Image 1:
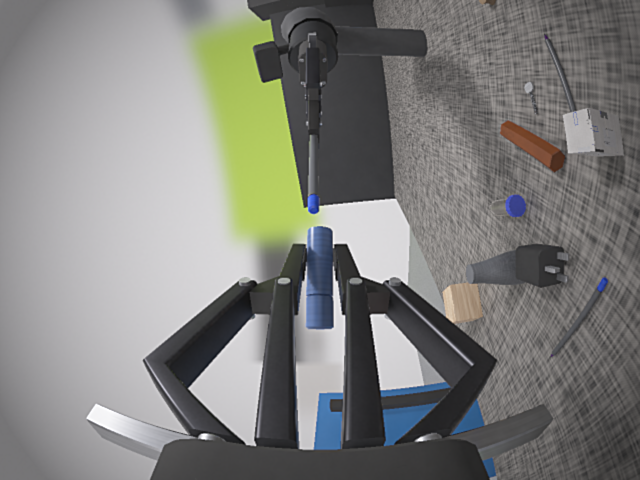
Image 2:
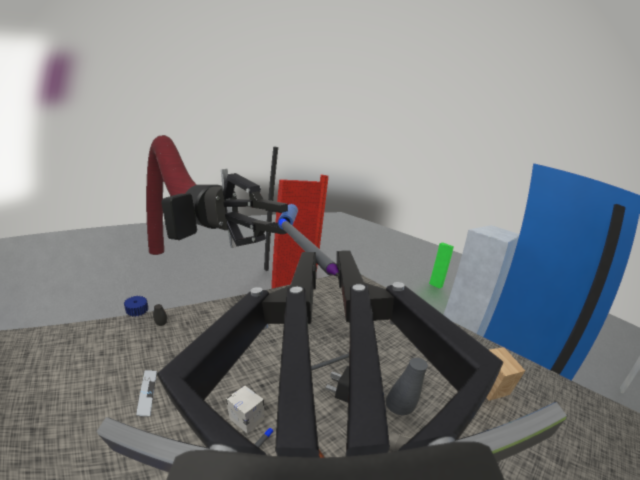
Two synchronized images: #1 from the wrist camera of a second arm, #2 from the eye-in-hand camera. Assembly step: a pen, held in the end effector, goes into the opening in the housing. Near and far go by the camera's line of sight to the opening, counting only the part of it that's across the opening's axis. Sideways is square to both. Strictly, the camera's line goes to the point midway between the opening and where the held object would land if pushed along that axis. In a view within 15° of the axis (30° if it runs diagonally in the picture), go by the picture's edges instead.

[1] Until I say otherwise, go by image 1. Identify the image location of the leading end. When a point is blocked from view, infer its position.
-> (313, 211)
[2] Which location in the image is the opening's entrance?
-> (320, 231)
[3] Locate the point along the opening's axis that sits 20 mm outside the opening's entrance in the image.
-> (320, 201)
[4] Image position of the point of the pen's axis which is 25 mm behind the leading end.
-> (313, 186)
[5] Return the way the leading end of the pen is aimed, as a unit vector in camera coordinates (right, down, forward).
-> [0.02, 0.74, -0.67]
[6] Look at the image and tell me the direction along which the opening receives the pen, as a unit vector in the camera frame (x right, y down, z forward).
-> [0.00, 0.93, -0.37]
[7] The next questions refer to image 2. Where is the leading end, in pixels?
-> (282, 222)
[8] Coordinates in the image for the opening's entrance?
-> (285, 222)
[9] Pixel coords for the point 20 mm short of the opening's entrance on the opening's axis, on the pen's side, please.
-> (282, 228)
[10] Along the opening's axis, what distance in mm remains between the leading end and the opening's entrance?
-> 13 mm
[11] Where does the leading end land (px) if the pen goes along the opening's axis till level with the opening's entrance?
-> (284, 218)
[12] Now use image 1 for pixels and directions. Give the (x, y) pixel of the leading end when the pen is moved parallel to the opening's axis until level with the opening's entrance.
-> (313, 231)
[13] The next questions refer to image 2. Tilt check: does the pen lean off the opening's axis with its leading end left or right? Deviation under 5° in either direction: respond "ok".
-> left
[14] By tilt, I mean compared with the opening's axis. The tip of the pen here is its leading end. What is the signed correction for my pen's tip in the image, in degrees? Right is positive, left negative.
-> 17°
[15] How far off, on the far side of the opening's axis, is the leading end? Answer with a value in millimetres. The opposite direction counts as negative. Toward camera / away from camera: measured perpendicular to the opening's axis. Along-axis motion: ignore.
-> -3
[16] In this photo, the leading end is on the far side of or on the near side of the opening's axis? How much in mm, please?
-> 3 mm to the near side
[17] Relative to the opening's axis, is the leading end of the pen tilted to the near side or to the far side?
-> far side
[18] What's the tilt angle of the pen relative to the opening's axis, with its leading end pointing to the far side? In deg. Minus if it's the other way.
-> 12
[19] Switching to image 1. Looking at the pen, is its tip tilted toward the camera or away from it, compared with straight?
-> toward
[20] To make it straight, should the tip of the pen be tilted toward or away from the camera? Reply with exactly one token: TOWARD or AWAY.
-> AWAY
